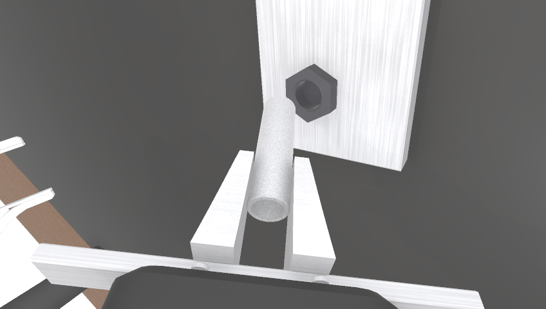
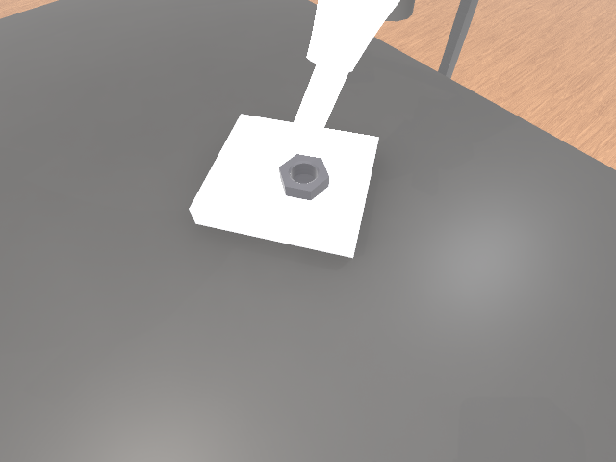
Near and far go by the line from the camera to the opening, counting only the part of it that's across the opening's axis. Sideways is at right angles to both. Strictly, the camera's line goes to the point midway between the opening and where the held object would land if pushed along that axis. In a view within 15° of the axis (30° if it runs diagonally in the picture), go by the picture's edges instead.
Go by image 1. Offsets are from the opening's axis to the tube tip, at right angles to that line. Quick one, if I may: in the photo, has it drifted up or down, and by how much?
Up, 2 mm
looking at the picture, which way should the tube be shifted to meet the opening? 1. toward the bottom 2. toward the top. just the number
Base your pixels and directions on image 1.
1
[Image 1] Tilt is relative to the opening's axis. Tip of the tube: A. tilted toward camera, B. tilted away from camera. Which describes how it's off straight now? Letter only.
B
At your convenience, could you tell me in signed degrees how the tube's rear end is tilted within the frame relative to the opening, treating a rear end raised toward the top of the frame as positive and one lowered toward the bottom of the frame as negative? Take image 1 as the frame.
-28°
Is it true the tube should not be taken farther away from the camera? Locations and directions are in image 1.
Yes
